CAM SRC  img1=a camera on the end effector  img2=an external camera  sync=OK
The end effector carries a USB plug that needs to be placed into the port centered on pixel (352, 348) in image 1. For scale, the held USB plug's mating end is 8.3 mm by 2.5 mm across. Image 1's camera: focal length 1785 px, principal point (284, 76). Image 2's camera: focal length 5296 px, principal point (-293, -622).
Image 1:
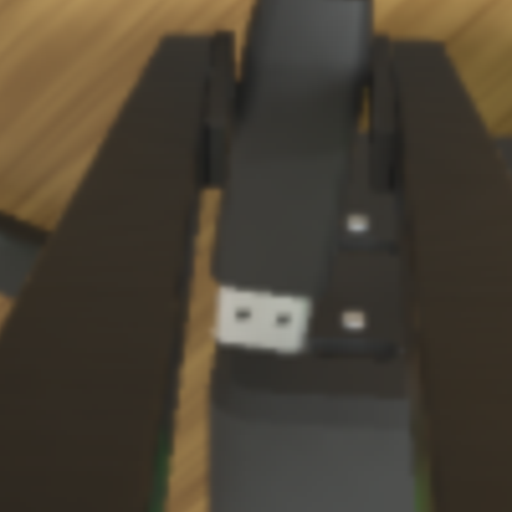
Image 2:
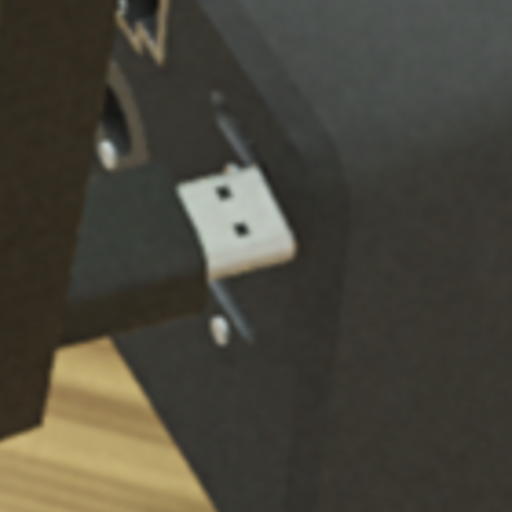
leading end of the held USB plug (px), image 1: (258, 340)
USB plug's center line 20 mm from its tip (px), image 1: (290, 145)
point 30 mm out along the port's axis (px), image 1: (364, 53)
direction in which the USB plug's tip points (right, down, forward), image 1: [-0.15, 0.90, 0.41]
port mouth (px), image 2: (240, 139)
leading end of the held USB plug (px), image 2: (275, 211)
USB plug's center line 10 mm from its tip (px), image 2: (145, 245)
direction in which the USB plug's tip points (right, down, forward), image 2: [0.96, -0.21, 0.19]
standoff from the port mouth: 1.8 mm
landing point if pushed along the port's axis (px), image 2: (297, 203)
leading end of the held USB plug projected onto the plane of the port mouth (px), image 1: (257, 357)
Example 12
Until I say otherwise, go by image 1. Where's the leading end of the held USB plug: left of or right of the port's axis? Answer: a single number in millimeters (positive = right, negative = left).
-8.6
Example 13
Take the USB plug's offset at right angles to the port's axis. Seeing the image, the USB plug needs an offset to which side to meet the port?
The right
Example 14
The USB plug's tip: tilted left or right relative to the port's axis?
left
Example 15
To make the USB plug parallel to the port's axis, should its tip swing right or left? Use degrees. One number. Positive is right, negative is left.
7
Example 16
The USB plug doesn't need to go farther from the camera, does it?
Yes, it does.
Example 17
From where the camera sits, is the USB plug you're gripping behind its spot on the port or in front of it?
In front
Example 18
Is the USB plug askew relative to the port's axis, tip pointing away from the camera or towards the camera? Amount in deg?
2 degrees towards
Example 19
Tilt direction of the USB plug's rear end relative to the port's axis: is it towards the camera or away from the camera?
away
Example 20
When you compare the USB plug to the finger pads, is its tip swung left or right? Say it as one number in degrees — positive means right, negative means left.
-7
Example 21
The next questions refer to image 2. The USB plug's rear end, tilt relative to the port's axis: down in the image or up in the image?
up
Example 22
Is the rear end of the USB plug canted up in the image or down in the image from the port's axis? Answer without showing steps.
up
